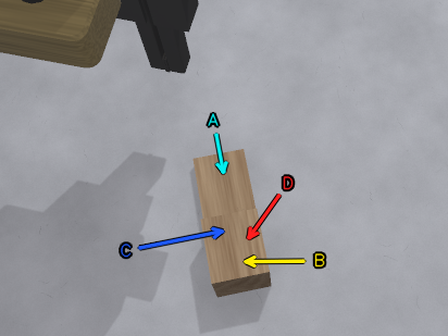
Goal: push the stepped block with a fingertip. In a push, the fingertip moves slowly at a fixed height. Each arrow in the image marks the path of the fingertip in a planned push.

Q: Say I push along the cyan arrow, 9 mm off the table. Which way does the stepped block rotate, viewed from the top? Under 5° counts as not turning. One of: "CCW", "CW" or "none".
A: none
